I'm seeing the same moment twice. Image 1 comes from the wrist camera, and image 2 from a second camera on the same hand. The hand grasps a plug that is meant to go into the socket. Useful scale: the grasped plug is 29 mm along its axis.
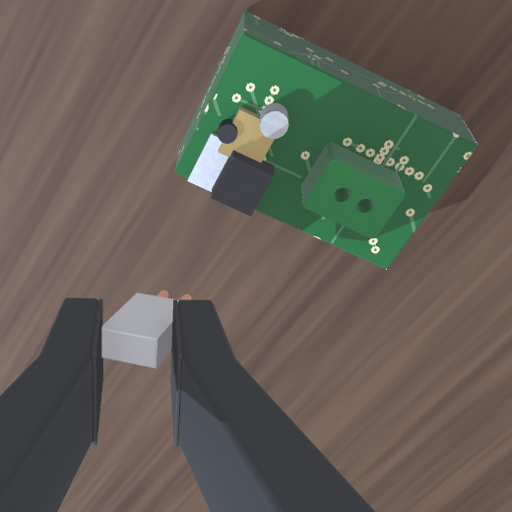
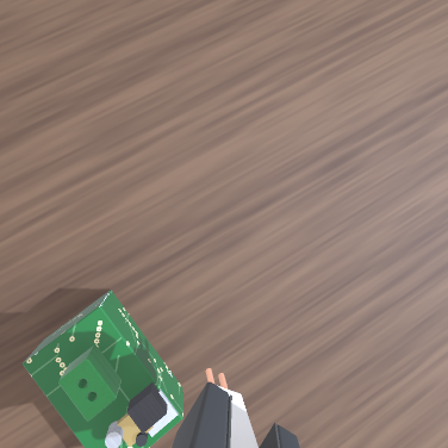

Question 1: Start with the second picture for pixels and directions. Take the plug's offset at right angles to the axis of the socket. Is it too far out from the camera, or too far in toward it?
Too far in toward the camera, 8.4 mm.
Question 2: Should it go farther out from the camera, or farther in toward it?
Farther out from the camera, 8.4 mm.
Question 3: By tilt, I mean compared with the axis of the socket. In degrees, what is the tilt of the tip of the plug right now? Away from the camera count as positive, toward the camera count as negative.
-14°
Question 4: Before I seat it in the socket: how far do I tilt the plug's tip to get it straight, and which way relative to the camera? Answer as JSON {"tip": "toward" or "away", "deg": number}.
{"tip": "away", "deg": 14}
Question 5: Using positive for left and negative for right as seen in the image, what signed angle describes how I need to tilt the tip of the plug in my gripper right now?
-9°
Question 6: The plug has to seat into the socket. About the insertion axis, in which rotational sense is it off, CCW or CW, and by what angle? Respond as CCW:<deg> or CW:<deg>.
CCW:23
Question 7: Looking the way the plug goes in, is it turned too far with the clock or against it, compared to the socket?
Against it
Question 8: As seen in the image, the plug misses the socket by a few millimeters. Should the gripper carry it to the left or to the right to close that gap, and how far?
To the left, 39.7 mm
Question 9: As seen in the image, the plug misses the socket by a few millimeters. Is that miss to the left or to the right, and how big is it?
To the right, 39.7 mm
